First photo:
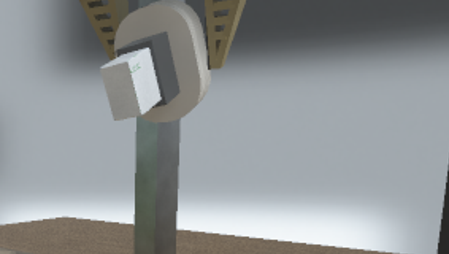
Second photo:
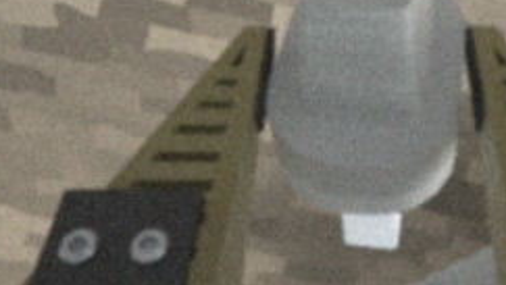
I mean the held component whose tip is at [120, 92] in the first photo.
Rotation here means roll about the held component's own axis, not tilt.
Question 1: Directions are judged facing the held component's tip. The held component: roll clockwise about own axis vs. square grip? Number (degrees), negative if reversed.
-8
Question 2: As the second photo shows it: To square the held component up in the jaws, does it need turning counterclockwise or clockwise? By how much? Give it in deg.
Counterclockwise, 8 degrees
